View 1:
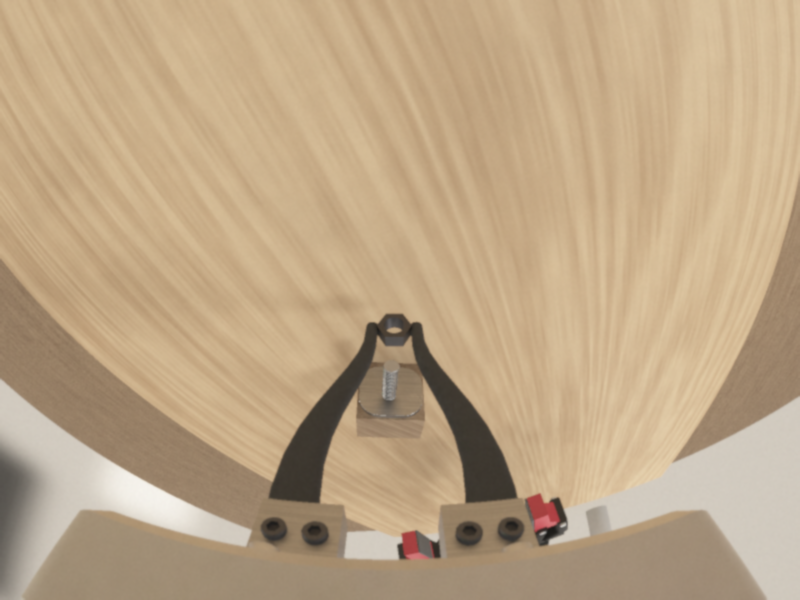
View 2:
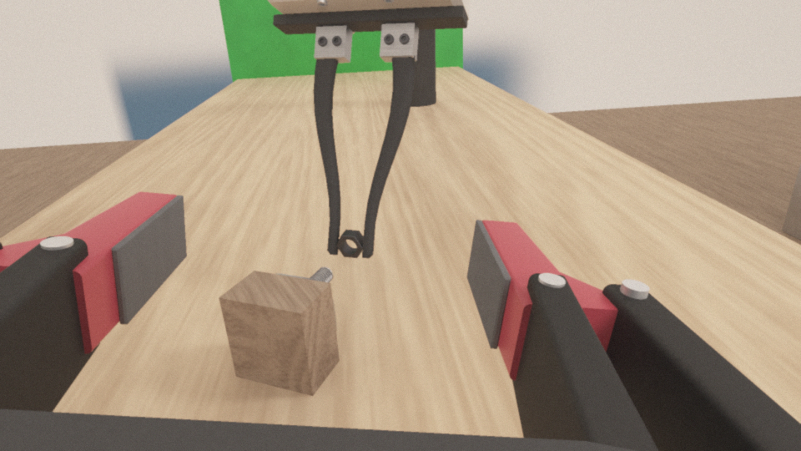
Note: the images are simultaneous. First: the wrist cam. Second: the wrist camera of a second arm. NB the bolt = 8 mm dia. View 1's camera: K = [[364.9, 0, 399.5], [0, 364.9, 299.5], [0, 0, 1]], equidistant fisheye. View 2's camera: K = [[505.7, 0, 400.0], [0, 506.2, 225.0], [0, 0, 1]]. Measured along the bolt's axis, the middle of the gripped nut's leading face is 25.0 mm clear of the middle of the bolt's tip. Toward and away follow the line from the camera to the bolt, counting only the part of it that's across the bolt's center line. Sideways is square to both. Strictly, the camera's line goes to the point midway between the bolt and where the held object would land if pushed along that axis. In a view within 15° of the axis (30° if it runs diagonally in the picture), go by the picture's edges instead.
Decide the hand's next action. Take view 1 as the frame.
Tilt the gripped nut's tail end 3.9 degrees right and 3.1 degrees away from the camera, pivoting on its leading end. Move the gripped nut 2 mm away from the camera. Then slide it straight on.
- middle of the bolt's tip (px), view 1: [391, 365]
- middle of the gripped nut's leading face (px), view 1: [394, 335]
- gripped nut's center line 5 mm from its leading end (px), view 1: [394, 327]
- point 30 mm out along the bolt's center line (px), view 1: [395, 323]
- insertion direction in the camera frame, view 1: [-0.07, 0.73, 0.68]
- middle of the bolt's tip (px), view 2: [326, 273]
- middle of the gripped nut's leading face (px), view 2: [349, 247]
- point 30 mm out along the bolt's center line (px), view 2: [354, 246]
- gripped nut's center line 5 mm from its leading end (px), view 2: [352, 242]
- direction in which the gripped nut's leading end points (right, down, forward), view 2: [-0.29, 0.44, -0.85]
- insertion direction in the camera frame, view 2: [-0.36, 0.39, -0.85]
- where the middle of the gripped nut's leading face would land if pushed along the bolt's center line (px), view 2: [325, 269]
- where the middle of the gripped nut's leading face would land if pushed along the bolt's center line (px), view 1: [391, 369]
